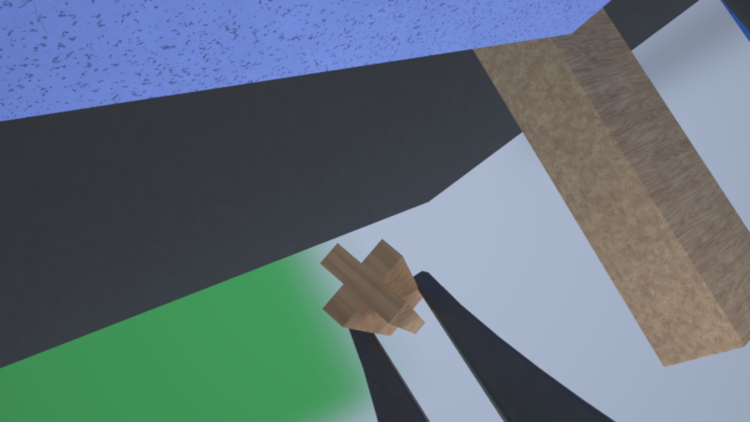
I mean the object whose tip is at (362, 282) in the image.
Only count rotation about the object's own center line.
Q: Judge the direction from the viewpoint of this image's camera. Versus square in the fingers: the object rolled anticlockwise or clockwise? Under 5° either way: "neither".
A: anticlockwise

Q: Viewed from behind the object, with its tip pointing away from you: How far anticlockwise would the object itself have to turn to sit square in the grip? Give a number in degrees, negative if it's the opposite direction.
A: +16

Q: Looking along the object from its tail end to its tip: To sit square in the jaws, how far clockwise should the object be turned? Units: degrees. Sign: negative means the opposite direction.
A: -16

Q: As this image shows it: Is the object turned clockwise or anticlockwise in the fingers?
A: anticlockwise
